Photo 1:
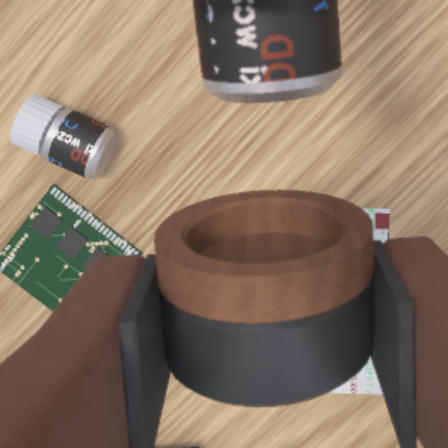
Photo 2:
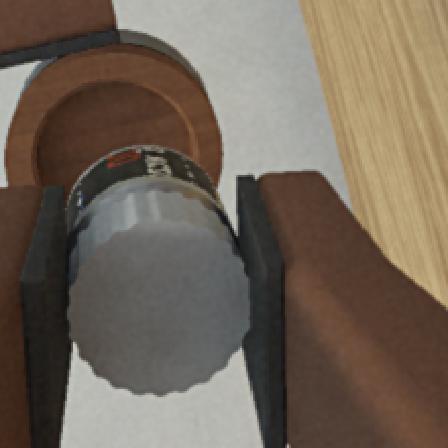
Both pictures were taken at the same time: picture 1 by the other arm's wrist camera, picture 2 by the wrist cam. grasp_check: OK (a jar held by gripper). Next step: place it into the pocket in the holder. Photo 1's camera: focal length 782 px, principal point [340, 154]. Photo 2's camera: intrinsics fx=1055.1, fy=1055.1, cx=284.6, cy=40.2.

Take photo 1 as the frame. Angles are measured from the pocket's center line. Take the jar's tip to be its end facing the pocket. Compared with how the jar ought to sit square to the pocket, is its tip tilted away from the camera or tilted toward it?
Toward it
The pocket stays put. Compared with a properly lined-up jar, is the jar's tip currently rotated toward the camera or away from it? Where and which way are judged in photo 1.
The tip is rotated 2° toward the camera.
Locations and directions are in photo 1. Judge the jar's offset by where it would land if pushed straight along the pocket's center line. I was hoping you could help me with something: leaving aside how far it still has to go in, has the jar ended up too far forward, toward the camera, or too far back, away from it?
back
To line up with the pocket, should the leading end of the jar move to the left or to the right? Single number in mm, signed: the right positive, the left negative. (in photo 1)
-2.6
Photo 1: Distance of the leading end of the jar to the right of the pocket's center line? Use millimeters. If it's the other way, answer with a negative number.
2.6
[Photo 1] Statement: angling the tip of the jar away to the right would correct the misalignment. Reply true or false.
false
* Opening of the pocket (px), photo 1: [265, 227]
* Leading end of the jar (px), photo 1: [274, 90]
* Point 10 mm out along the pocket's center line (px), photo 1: [262, 172]
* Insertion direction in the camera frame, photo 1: [0.02, 0.95, 0.30]
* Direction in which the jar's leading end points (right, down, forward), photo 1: [0.07, 0.96, 0.27]
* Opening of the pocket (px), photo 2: [115, 158]
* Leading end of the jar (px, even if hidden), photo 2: [143, 216]
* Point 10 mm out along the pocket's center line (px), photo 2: [115, 177]
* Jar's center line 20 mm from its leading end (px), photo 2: [152, 261]
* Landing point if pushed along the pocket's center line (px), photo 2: [139, 168]
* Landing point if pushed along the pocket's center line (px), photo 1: [279, 218]
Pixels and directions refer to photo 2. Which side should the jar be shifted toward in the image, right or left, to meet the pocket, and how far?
Left, 4.0 mm
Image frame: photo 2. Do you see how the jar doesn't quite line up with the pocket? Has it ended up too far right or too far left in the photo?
It's ended up too far right.
